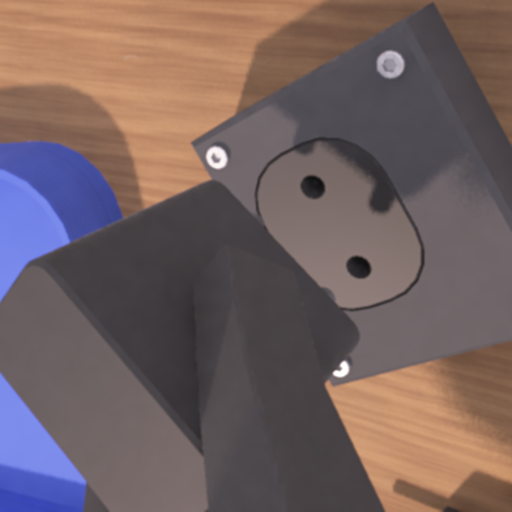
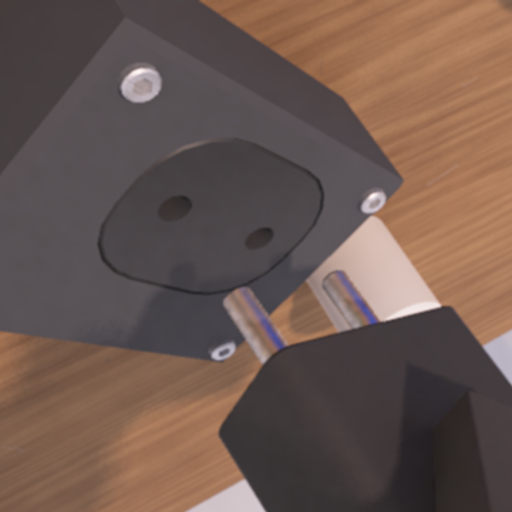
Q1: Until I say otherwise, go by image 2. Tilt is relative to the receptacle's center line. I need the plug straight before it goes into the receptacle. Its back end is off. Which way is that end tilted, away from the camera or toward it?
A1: Away from the camera.

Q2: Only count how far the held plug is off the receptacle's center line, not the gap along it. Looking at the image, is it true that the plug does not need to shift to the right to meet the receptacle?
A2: Yes

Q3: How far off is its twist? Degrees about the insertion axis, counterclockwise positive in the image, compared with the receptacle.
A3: +20

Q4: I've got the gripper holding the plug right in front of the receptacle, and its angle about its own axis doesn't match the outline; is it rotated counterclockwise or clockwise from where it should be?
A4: It's rotated 20° counterclockwise from where it should be.

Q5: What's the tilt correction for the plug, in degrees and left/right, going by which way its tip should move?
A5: 3° right

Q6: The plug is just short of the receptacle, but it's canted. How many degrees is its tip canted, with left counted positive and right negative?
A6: +3°

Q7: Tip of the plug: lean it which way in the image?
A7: Right
